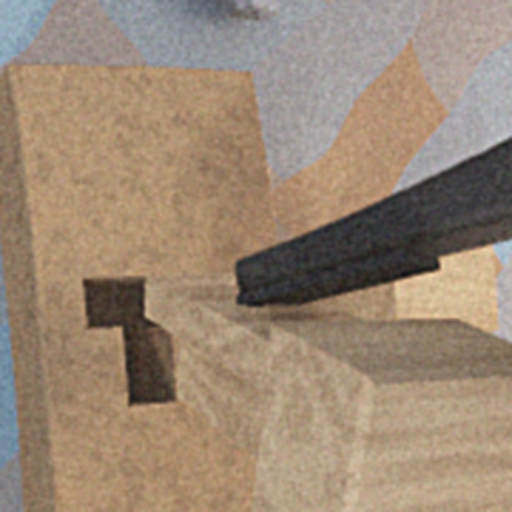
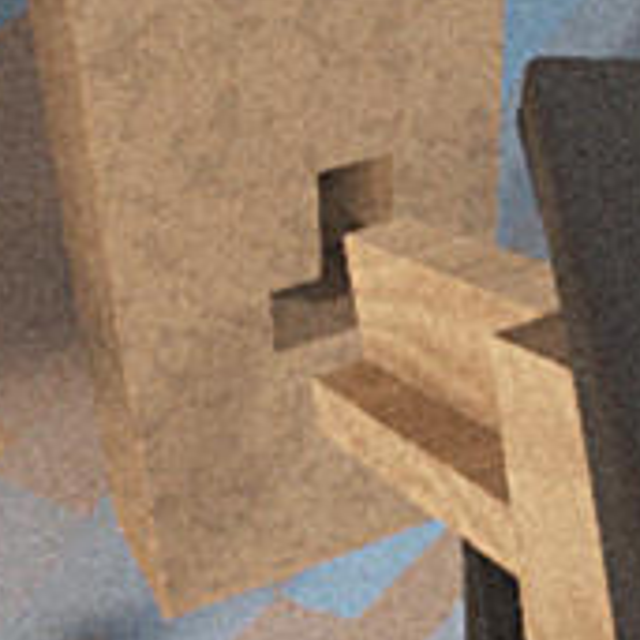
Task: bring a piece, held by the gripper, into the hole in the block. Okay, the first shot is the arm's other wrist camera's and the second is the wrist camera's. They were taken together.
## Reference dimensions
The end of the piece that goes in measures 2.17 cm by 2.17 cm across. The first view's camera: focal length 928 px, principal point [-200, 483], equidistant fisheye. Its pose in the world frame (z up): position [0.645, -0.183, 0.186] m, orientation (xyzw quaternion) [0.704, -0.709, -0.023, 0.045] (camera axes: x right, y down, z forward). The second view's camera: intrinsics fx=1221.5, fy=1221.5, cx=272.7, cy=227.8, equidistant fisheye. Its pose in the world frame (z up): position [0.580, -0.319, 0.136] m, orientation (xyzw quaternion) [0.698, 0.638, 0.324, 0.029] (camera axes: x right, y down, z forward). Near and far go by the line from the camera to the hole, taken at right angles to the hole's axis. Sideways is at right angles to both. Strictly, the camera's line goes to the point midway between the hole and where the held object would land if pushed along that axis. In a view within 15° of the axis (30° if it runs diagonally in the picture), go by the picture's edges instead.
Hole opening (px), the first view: [148, 339]
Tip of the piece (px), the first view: [200, 335]
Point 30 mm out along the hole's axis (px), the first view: [220, 330]
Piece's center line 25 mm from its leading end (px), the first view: [270, 378]
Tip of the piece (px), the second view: [390, 317]
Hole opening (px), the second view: [357, 247]
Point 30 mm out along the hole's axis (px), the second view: [488, 379]
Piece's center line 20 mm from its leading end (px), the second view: [483, 362]
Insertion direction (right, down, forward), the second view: [-0.42, -0.45, 0.79]
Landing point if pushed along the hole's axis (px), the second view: [330, 255]
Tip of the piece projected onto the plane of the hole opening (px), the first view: [165, 339]

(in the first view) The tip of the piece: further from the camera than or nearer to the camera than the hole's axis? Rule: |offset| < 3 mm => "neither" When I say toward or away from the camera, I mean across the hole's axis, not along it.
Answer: Further

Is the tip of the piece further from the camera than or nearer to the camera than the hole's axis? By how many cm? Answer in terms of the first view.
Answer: 0.37 cm further

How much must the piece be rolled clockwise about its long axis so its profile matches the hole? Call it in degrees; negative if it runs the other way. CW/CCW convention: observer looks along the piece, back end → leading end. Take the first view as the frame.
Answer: 0

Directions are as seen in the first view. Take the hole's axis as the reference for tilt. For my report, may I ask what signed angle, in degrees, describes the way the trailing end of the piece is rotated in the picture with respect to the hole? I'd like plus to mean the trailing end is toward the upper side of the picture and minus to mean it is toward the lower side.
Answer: -18°
